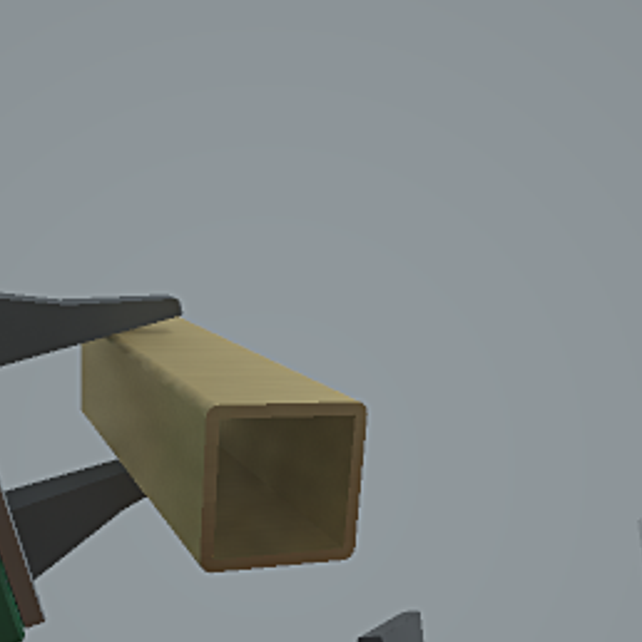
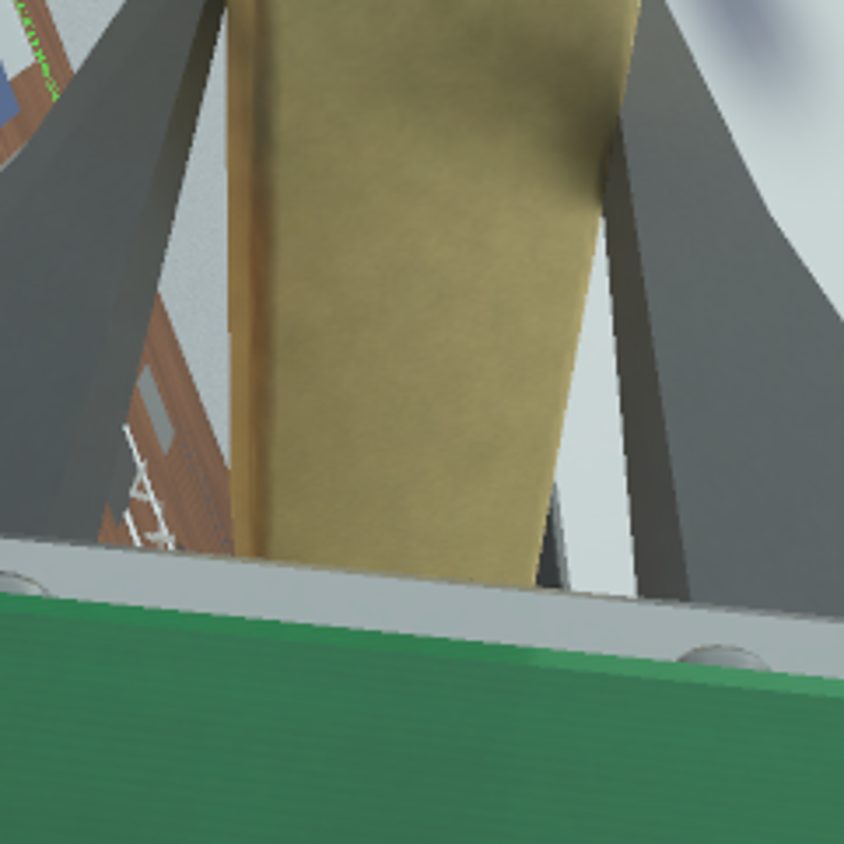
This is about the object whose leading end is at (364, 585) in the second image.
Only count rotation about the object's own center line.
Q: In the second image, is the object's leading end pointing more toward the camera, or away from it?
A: Away

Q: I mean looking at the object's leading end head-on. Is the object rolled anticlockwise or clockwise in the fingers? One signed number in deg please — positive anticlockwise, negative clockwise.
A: -15

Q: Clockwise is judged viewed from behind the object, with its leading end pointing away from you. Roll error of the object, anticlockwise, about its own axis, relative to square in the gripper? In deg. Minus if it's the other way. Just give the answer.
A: 15
